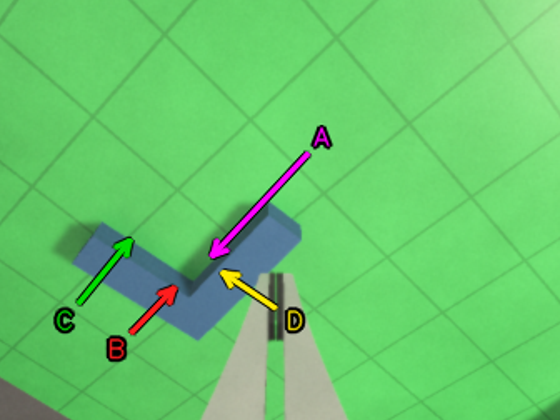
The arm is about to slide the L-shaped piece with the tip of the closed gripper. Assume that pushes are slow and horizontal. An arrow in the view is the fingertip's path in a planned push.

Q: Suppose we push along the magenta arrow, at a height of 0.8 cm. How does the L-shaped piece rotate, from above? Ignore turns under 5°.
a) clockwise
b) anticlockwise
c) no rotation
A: c
